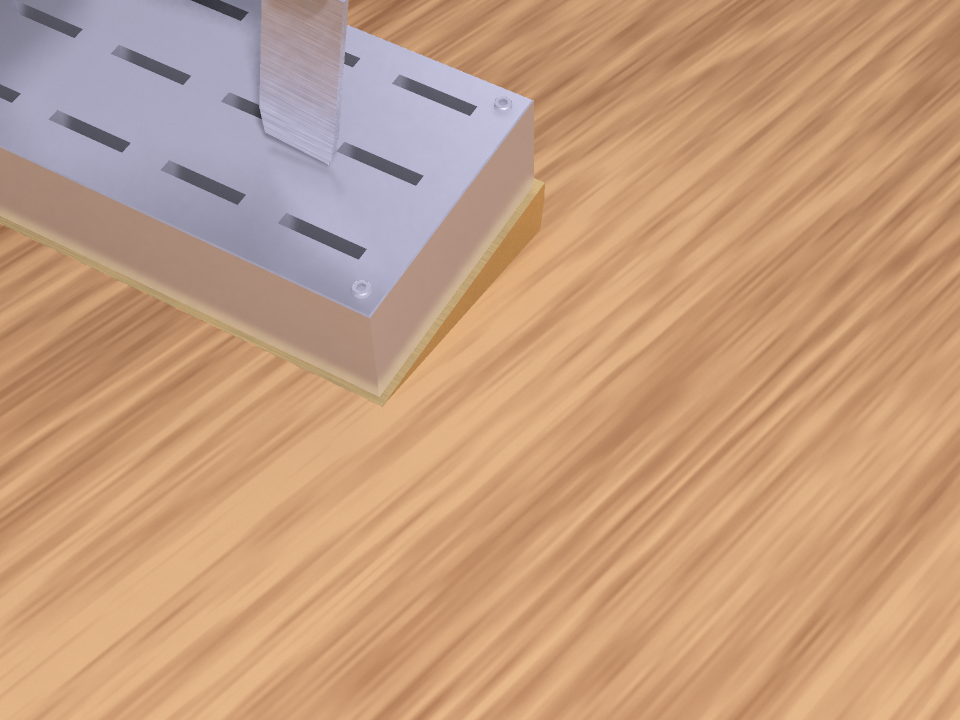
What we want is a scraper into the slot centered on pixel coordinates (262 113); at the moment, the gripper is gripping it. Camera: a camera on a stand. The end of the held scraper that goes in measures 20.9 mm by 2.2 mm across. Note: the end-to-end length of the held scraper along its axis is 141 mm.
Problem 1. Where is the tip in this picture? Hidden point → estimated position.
(297, 146)

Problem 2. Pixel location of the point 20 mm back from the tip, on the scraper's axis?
(300, 85)

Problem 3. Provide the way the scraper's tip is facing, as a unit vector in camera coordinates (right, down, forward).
[-0.11, 0.61, 0.78]

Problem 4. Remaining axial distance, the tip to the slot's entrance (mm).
2 mm

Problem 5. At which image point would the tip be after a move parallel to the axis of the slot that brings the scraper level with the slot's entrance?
(298, 153)

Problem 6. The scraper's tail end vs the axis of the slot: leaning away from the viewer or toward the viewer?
away

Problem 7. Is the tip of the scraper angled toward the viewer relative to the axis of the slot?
yes

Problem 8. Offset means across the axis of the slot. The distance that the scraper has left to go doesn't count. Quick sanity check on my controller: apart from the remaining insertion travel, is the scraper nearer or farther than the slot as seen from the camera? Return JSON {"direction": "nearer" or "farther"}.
{"direction": "nearer"}

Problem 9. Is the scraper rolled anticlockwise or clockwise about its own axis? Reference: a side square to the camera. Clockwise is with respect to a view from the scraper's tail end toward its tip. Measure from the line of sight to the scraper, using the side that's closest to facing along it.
clockwise

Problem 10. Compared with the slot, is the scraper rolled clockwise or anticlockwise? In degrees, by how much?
0 deg

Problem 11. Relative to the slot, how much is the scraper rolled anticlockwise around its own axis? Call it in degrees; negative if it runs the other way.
0

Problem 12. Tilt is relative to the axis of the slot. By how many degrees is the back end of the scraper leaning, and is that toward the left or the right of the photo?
8°, toward the right.

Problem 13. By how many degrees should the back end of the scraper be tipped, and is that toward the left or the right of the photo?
8°, toward the left.
